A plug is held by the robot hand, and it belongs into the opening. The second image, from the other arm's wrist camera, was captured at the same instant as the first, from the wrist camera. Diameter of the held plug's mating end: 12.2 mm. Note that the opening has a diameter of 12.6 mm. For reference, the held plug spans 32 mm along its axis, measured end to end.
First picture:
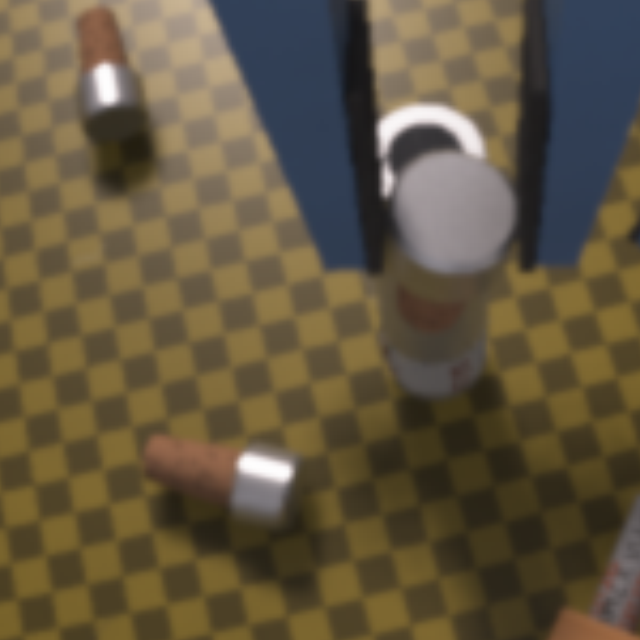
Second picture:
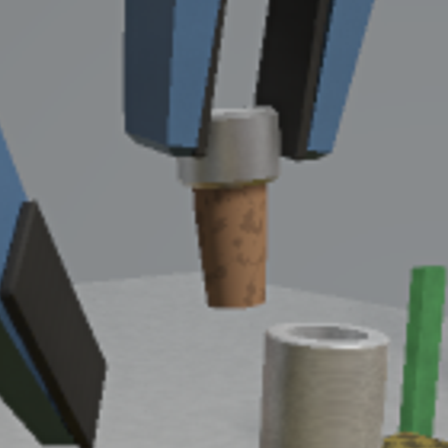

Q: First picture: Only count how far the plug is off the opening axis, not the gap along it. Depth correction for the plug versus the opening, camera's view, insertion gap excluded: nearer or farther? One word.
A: farther
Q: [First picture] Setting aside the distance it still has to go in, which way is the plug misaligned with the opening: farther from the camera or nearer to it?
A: Nearer
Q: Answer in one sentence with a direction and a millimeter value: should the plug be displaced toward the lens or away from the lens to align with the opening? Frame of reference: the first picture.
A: It should be displaced 25 mm away from the lens.
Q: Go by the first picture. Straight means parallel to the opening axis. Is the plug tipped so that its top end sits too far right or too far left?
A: right
